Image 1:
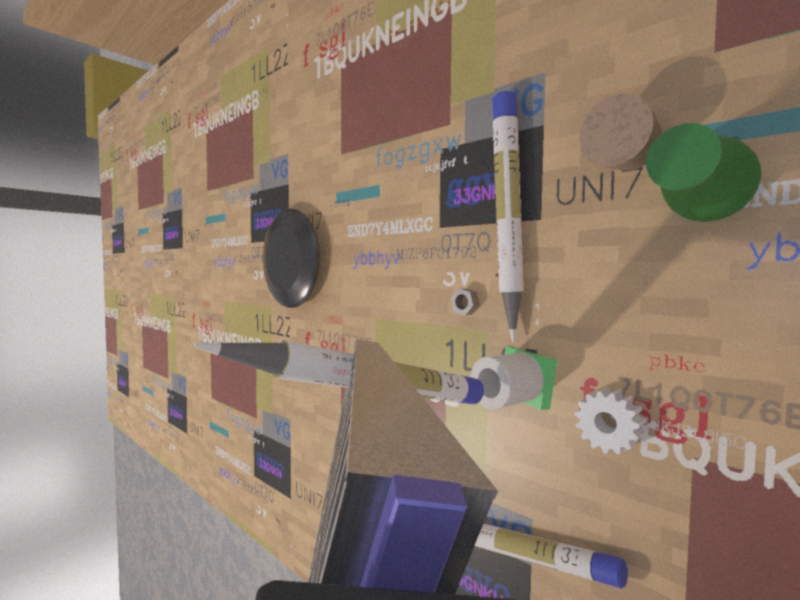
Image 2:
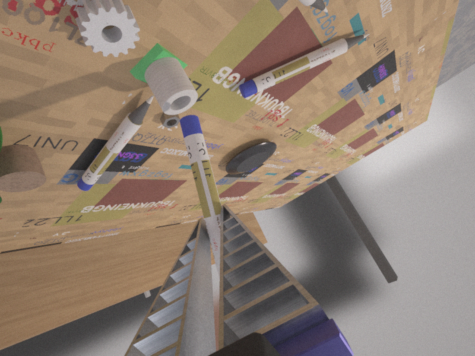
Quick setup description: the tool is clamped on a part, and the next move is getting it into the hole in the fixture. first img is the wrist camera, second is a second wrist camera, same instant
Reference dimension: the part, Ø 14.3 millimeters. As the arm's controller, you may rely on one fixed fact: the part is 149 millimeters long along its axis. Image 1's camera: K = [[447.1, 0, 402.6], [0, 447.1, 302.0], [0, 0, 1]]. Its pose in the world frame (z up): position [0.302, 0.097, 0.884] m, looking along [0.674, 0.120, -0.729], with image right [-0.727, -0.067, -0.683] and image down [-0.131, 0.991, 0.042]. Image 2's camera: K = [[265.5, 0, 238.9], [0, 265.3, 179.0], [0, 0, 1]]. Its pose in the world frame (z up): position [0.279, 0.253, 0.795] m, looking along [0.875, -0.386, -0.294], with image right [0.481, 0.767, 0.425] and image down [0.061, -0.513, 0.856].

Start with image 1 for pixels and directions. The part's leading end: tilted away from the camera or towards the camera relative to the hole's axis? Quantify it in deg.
Away, 8.8°
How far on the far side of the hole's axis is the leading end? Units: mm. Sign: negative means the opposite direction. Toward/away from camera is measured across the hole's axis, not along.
-2.7
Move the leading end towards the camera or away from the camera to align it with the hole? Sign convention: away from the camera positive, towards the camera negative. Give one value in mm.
2.7
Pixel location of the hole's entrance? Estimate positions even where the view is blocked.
(488, 383)
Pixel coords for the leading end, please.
(474, 391)
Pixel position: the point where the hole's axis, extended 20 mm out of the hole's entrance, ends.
(464, 387)
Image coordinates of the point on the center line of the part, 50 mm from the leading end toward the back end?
(409, 380)
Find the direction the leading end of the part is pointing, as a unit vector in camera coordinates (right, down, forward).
[0.71, 0.23, 0.66]
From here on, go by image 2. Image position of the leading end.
(188, 118)
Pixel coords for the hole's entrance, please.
(180, 103)
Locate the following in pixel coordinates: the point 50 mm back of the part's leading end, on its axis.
(205, 182)
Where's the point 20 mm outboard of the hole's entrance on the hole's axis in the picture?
(192, 124)
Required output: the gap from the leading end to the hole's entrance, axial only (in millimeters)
15.6 mm
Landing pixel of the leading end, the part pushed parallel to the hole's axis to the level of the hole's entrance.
(179, 101)
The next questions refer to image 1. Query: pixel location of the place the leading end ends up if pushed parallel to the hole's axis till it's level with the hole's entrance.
(493, 387)
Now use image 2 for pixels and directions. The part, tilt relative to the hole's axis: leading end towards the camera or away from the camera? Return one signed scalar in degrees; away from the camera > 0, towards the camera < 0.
-4.1
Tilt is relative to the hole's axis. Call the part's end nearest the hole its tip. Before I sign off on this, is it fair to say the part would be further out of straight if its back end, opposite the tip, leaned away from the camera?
Yes
